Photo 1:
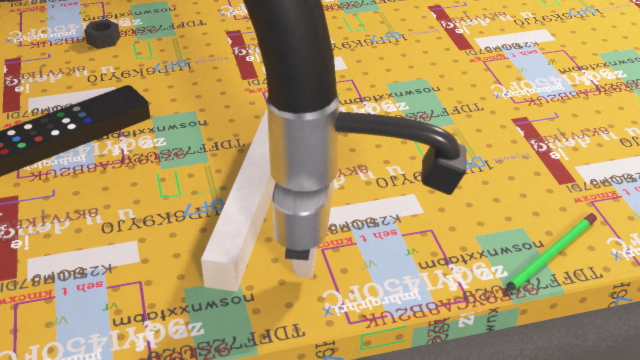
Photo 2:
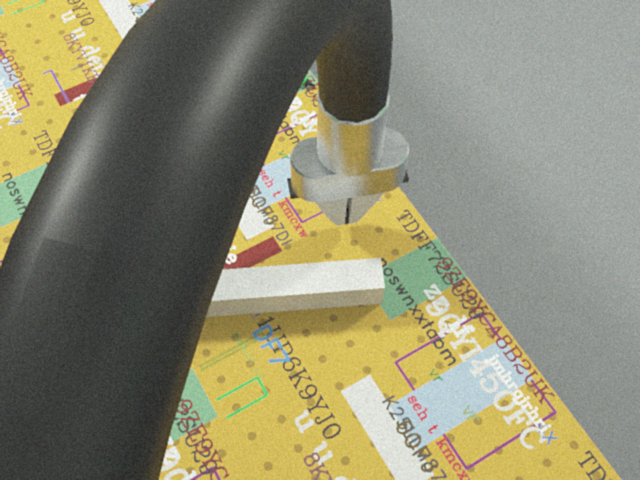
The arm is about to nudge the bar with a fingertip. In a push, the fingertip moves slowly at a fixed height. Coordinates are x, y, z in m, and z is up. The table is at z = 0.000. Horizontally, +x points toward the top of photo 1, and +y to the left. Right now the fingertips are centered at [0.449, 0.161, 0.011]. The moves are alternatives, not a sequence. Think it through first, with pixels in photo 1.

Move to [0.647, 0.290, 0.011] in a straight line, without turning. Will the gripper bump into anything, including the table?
Path of the gripper's tip: [305, 270] to [171, 121]
Height above the table: 0.011 m to 0.011 m
After 0.058 m, a finger hits the bar at [260, 196].
Answer: Yes

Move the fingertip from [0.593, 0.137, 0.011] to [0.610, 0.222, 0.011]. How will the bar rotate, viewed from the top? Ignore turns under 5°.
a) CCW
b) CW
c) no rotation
Center of mass: [253, 191]
Path: [335, 155] to [241, 144]
Looking along the push, its line passes 0.066 m right of the center of mass.
Pushing on the right turns it counterclockwise.
Answer: a

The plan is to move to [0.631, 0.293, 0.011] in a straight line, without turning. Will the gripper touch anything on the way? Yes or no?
Path of the gripper's tip: [305, 270] to [166, 131]
Height above the table: 0.011 m to 0.011 m
After 0.055 m, a finger hits the bar at [259, 200].
Answer: Yes

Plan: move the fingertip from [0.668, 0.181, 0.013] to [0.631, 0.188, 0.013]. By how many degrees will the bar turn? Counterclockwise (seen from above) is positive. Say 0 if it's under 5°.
Center of mass: [253, 191]
Path: [288, 106] to [279, 129]
The line of the push goes through the center of mass.
That leaves almost no lever to turn it.
Answer: 0

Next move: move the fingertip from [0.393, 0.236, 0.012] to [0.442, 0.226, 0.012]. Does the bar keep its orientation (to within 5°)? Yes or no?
Center of mass: [253, 191]
Path: [200, 324] to [220, 275]
The line of the push goes through the center of mass.
That leaves almost no lever to turn it.
Answer: Yes

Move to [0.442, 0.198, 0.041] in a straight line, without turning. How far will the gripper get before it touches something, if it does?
Path of the gripper's tip: [305, 270] to [255, 247]
Height above the table: 0.011 m to 0.041 m
Nothing is in the way.
Answer: All the way
